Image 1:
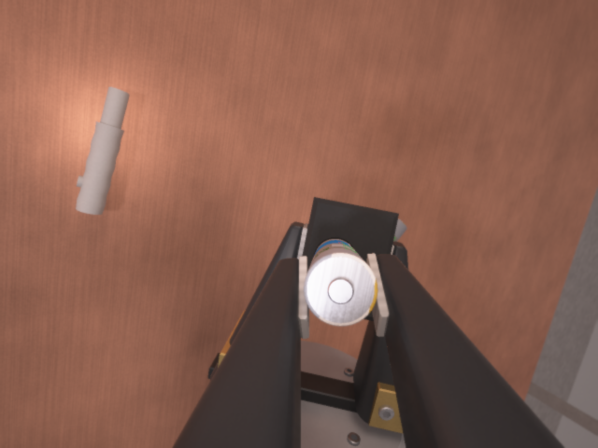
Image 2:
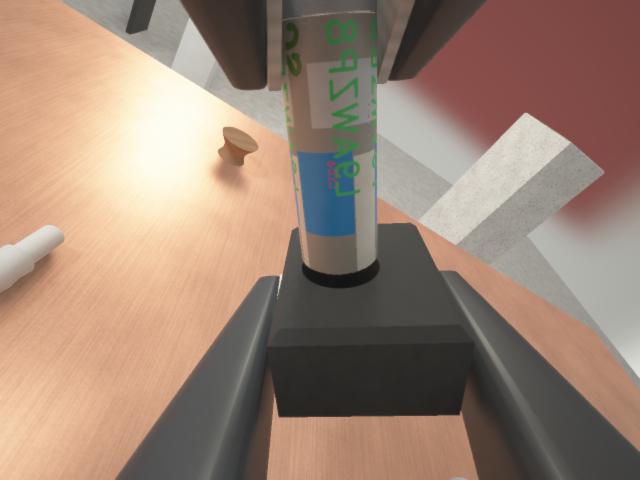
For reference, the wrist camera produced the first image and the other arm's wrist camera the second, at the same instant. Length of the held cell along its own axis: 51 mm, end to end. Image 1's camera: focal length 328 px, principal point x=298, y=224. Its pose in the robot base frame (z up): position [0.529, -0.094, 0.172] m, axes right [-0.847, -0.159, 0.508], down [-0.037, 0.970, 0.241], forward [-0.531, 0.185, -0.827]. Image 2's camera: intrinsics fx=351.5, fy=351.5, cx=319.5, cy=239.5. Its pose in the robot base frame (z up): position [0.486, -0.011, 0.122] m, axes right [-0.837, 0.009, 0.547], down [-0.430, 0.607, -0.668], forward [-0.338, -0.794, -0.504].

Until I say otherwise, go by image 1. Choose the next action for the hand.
It's lined up and straight, so slide it straight in.
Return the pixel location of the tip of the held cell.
x=335, y=259
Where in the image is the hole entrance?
x=335, y=258
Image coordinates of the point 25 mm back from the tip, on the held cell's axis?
x=336, y=270
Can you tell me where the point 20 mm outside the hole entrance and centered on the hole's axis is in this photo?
x=338, y=266
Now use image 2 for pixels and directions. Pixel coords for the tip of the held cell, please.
x=339, y=254
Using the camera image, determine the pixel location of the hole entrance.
x=340, y=265
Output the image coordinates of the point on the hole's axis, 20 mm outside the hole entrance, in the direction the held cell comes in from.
x=337, y=164
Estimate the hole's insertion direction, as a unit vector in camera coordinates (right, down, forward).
[0.05, 0.88, 0.47]
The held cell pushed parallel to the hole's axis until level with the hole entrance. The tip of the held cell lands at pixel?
x=339, y=265
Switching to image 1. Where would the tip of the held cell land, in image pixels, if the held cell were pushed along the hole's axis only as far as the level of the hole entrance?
x=334, y=258
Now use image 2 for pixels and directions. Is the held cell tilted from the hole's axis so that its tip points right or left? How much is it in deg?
1.6° right
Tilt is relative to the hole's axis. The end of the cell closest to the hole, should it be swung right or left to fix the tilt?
It should be swung left.
